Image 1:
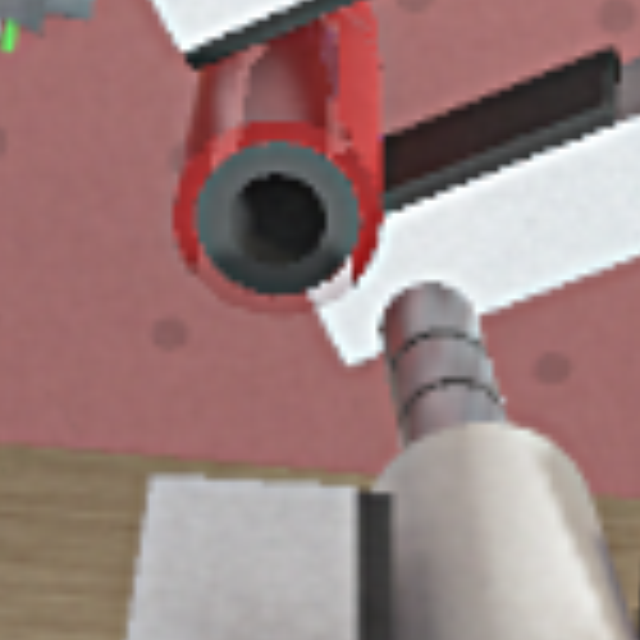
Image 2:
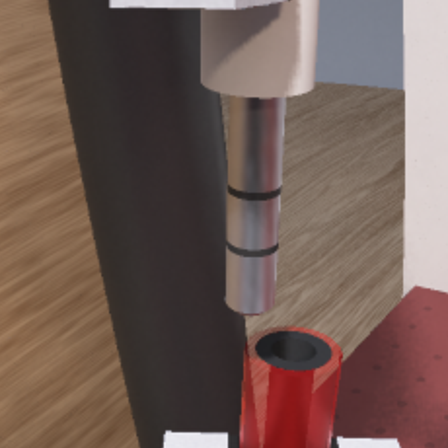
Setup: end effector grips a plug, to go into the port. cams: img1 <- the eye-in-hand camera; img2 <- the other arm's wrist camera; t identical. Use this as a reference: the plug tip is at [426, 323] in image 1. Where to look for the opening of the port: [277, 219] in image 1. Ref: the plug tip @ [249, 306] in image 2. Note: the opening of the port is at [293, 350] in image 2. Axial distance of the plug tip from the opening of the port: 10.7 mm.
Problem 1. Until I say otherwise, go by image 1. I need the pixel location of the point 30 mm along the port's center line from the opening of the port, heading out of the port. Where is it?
[262, 403]

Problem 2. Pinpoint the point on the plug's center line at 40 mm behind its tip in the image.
[499, 617]

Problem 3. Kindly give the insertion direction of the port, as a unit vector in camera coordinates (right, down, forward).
[0.05, -0.45, 0.89]

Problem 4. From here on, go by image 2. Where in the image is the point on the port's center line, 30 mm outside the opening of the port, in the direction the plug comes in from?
[310, 149]

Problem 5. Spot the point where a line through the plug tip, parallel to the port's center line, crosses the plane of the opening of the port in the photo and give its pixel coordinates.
[245, 376]

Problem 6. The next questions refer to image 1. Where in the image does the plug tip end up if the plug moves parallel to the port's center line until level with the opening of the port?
[423, 261]

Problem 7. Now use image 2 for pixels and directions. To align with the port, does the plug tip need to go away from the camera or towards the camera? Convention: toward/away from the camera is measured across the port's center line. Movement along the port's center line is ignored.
away

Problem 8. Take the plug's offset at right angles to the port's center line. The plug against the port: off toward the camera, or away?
toward the camera

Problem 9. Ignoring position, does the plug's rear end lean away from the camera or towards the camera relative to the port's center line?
towards

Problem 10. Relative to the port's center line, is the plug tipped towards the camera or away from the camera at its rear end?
towards

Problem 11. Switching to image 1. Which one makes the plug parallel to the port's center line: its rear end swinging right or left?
left

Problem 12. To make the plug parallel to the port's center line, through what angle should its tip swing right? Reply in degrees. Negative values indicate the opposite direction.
+4.1
